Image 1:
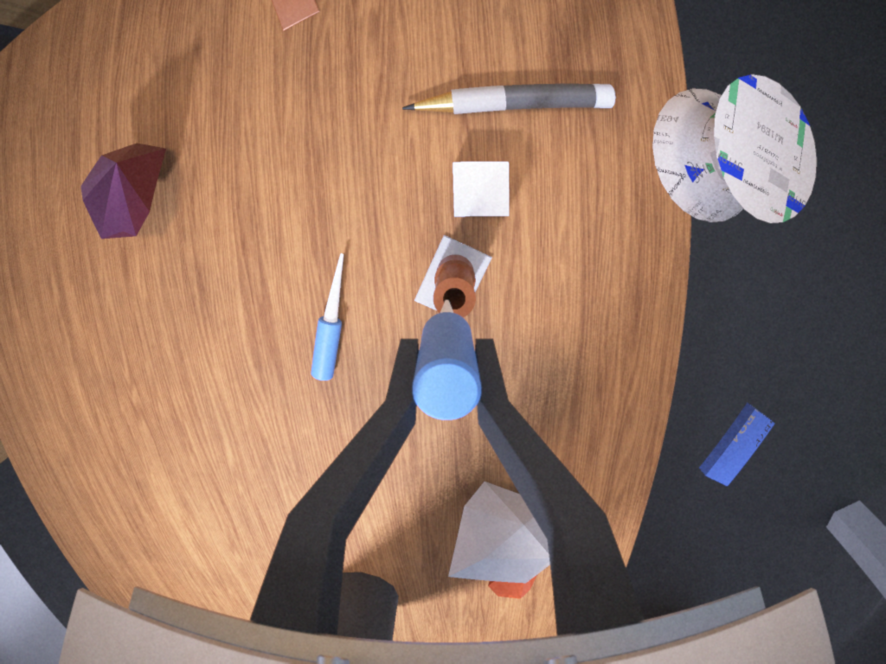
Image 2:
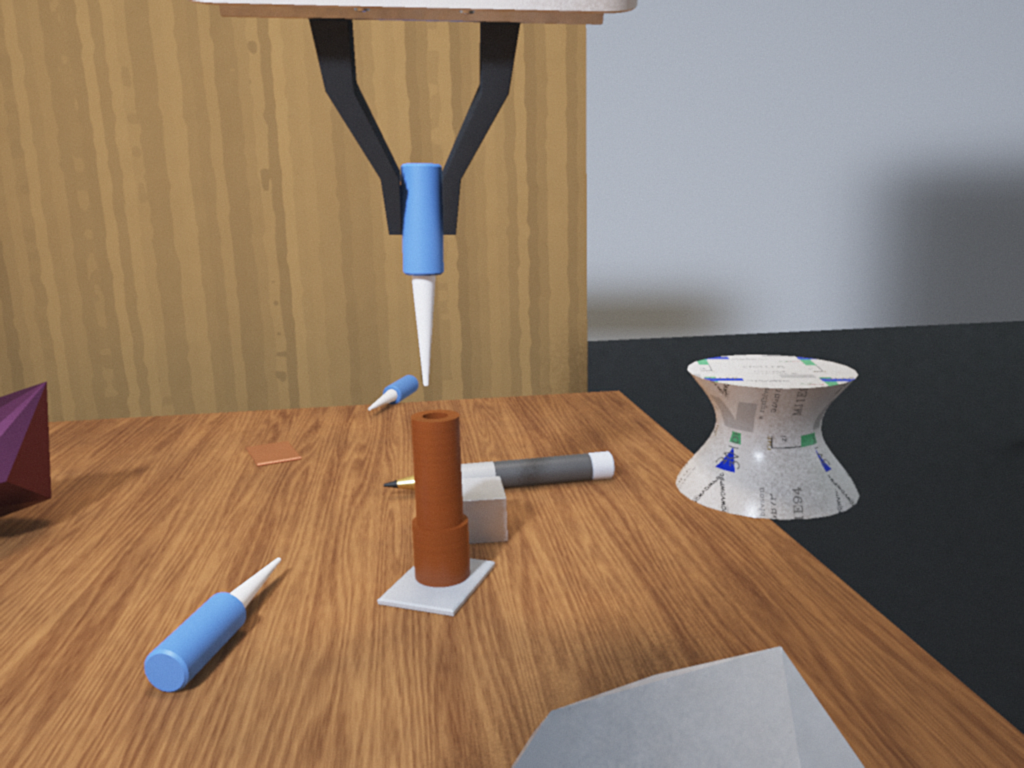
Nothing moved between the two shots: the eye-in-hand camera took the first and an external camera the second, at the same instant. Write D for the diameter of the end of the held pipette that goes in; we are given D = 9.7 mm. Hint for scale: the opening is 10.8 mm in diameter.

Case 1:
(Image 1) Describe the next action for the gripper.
Move the held pipette 3.2 mm to the right and 1.6 mm toward the bottom of the picture. Then guide it straight in.
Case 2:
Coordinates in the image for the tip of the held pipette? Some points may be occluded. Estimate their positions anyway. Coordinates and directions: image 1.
(446, 302)
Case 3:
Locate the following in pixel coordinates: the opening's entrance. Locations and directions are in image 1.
(454, 298)
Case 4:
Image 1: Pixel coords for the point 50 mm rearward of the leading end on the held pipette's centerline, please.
(446, 338)
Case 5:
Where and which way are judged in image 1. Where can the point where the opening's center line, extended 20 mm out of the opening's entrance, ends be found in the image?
(453, 309)
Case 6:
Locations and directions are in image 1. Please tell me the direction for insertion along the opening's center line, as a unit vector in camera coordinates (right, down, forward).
[0.03, -0.30, 0.95]
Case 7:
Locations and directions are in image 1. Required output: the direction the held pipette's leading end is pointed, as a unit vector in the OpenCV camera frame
[0.00, -0.30, 0.95]
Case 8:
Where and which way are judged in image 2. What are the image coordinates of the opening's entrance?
(435, 415)
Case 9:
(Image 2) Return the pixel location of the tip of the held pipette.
(426, 384)
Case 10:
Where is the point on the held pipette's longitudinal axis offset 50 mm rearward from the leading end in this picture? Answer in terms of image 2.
(423, 264)
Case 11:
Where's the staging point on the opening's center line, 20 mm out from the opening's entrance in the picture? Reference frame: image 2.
(433, 369)
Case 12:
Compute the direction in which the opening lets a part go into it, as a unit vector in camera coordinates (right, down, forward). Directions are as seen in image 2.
[0.02, 0.98, 0.22]
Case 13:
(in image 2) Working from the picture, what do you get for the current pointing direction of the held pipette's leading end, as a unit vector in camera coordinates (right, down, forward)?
[0.00, 0.98, 0.22]
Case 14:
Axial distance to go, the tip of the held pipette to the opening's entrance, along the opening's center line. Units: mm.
13.1 mm
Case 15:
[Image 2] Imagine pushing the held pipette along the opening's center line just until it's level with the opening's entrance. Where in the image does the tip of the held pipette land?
(427, 415)
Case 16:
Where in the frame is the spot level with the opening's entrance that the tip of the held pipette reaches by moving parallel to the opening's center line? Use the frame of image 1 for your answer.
(447, 295)
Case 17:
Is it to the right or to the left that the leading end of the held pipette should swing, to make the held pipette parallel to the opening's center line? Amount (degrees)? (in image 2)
right, 1°
